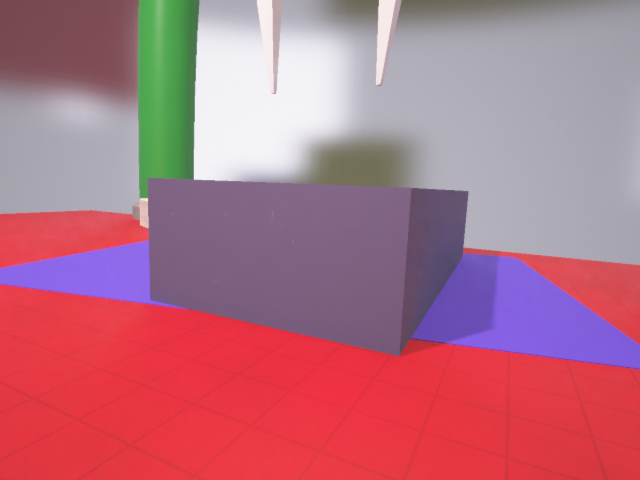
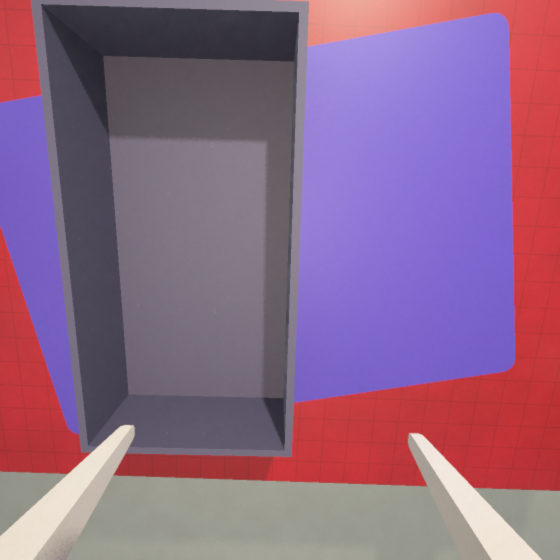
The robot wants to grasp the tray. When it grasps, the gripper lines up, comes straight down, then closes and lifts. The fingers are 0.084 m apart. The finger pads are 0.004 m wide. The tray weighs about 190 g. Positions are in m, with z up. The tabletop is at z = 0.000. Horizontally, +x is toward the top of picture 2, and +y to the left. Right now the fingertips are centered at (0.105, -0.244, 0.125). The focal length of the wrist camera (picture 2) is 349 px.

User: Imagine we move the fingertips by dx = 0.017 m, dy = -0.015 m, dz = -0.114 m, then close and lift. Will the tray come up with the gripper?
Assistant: Yes
